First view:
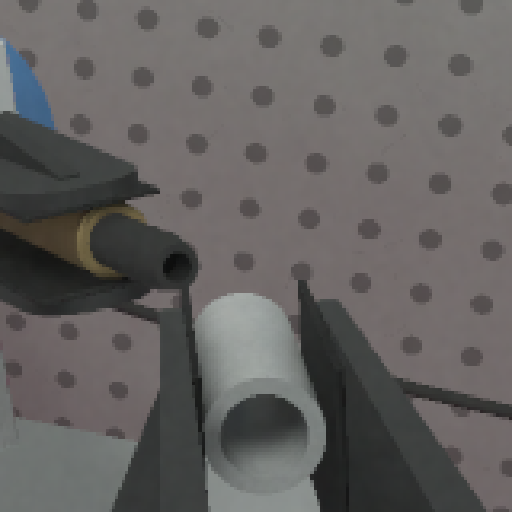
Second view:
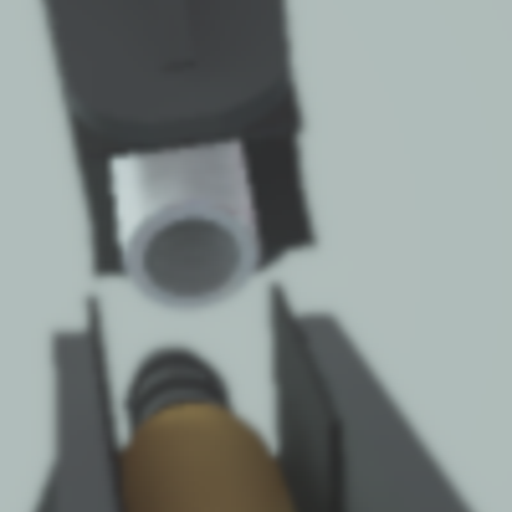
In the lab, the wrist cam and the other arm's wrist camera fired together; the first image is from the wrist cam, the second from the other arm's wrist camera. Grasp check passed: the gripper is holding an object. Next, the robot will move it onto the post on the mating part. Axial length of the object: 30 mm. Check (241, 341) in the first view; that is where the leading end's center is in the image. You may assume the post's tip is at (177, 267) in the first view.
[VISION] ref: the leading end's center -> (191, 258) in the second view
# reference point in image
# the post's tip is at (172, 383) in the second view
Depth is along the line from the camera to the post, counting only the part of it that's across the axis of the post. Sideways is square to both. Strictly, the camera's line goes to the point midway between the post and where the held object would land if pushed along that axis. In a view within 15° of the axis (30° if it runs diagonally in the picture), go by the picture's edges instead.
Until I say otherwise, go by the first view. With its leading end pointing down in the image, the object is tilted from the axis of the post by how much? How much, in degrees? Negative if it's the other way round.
-13

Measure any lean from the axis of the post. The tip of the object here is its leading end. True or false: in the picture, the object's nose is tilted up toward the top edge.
True

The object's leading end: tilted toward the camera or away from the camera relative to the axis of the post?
away

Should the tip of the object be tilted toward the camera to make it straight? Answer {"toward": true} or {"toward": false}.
{"toward": true}
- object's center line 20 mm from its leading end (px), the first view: (255, 399)
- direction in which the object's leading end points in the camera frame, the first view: [0.00, -0.24, 0.97]
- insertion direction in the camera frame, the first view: [-0.37, -0.16, 0.92]
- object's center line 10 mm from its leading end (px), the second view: (181, 191)
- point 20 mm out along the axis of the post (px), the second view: (156, 313)
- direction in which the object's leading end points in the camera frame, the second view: [0.02, 0.58, -0.81]
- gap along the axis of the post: 24.8 mm
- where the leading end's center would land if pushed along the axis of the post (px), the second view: (216, 338)
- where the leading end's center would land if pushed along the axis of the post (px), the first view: (157, 299)

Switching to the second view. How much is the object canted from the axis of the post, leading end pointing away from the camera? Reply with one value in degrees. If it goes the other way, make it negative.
21

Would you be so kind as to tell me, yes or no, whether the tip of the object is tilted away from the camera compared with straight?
Yes
